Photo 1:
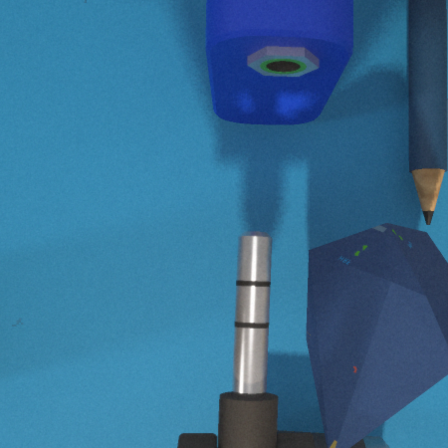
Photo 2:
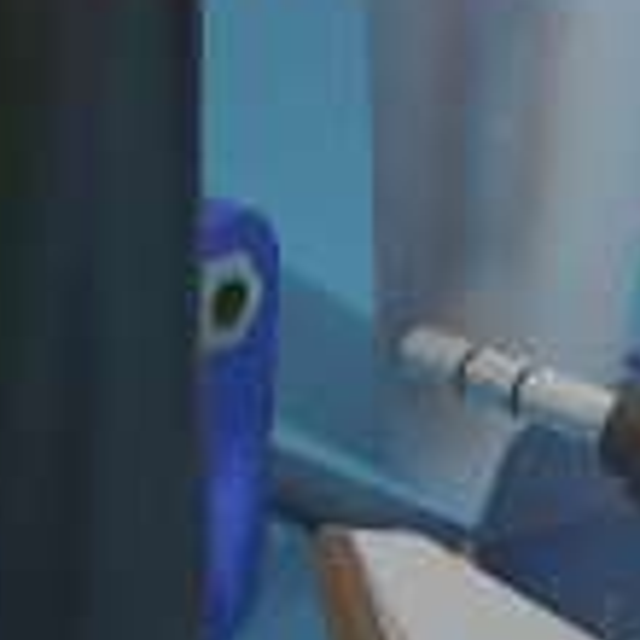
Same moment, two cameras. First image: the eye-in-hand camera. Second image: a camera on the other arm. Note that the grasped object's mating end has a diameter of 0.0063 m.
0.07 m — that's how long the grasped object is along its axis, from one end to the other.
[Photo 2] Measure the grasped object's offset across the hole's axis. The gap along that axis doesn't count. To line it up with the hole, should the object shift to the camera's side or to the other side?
the other side
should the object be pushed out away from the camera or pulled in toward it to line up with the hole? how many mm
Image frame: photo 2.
pushed out away from the camera, 7.4 mm
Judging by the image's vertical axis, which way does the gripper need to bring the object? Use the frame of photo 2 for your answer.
Down
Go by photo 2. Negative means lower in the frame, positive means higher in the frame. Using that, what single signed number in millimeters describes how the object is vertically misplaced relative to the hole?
+2.7 mm
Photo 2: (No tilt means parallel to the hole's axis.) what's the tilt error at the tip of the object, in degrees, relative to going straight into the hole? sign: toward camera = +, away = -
-2°
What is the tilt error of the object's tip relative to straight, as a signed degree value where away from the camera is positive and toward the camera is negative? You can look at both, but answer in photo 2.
+2°
